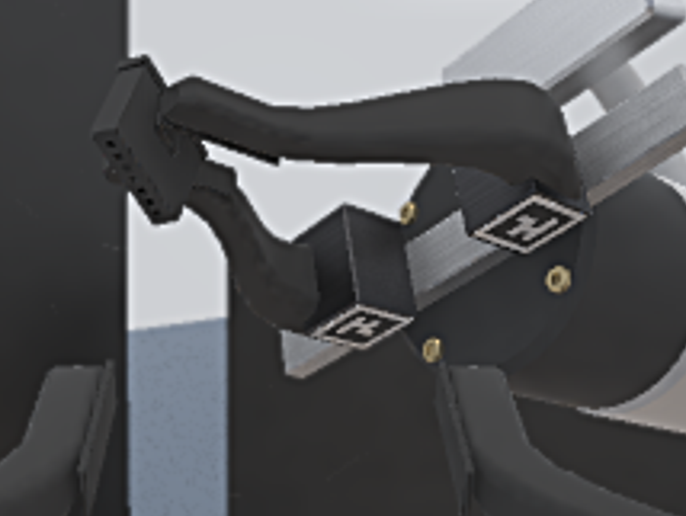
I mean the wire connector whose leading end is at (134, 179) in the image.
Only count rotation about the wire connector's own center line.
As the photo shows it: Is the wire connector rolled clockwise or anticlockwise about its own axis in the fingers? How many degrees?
Clockwise, 25.6°
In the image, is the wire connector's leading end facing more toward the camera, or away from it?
Toward
